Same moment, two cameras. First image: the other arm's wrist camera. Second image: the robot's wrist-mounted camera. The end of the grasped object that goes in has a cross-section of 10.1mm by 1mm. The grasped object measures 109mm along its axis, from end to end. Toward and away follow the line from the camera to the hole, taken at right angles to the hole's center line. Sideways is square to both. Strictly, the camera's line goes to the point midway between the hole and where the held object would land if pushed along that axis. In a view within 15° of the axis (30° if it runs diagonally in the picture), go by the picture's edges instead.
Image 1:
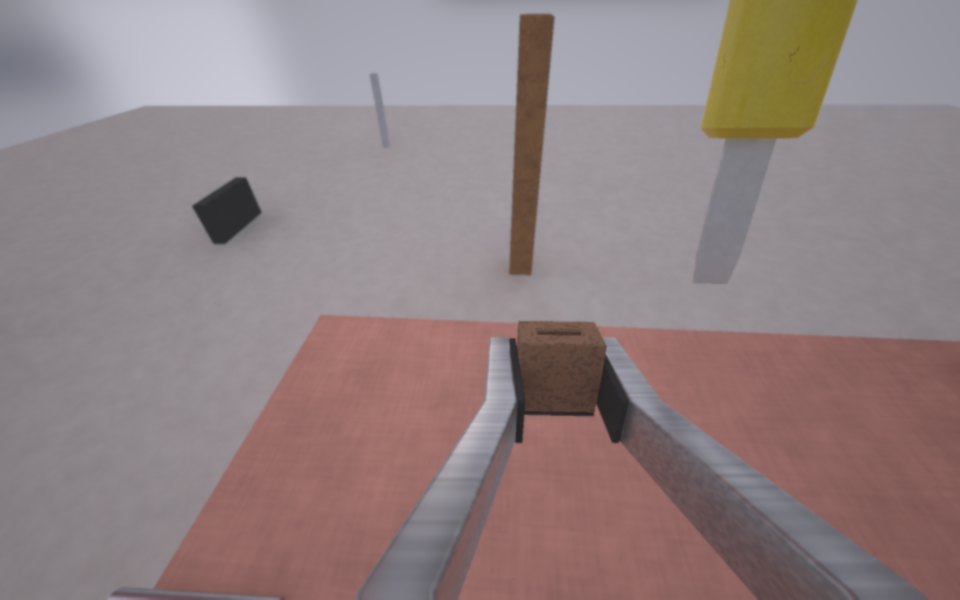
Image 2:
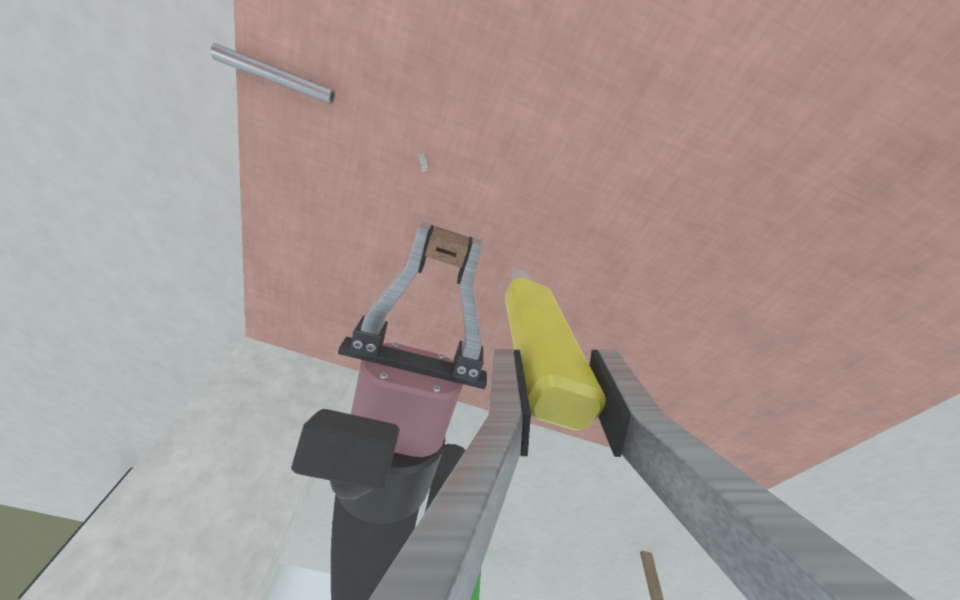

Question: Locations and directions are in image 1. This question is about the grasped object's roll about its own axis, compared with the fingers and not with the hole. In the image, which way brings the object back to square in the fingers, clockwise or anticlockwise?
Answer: anticlockwise
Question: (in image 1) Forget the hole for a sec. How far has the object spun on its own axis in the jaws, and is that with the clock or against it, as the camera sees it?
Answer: 21 degrees with the clock
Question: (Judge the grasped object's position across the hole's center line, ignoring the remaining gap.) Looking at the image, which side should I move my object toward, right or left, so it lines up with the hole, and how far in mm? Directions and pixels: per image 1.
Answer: Left, 32.7 mm
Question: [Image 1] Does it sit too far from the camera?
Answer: Yes.
